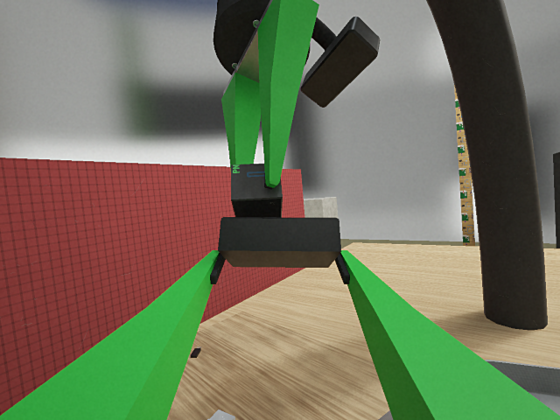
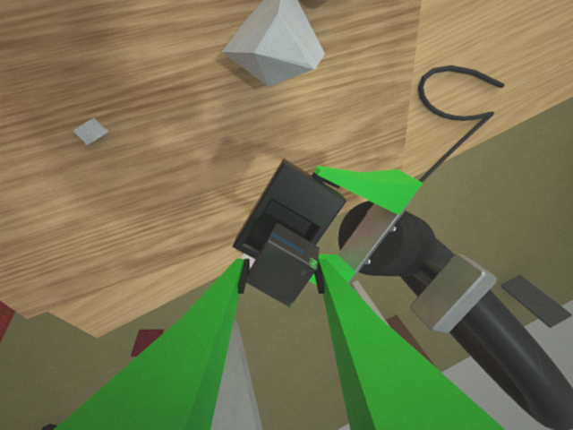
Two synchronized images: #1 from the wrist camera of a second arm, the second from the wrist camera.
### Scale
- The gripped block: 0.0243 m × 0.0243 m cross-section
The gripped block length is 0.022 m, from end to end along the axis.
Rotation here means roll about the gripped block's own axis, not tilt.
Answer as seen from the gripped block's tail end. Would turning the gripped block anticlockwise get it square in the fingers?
Yes

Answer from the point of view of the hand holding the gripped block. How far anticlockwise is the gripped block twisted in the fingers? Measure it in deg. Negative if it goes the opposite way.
-29

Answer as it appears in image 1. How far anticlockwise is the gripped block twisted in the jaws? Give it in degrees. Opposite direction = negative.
+29
